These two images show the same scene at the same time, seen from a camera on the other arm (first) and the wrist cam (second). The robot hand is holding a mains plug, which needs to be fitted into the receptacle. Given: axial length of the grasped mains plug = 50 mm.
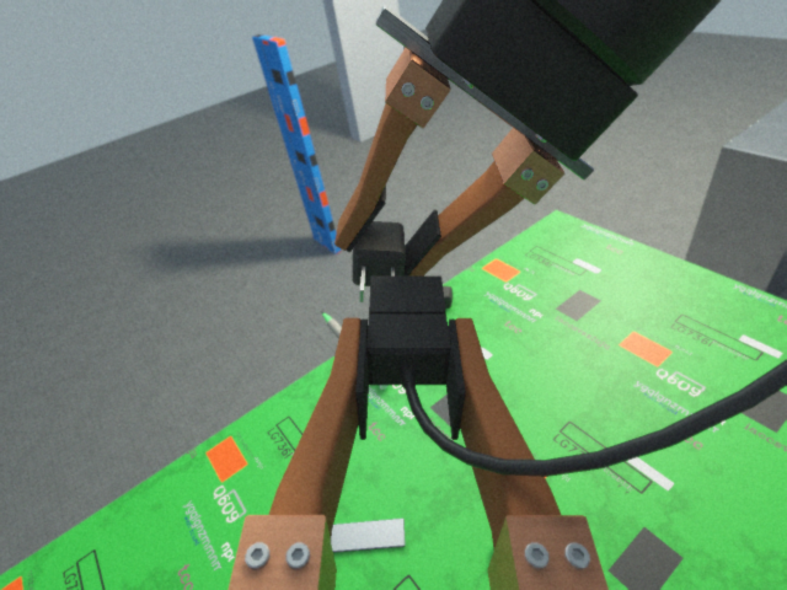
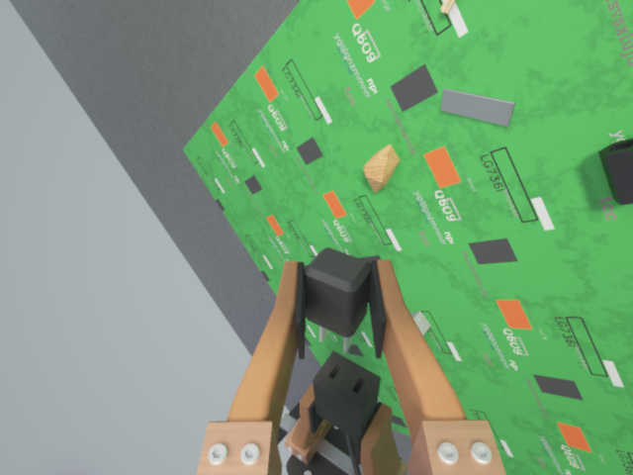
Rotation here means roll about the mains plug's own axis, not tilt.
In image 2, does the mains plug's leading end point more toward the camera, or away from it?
Away

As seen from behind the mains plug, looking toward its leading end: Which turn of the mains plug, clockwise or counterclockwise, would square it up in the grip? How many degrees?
Counterclockwise, 30°
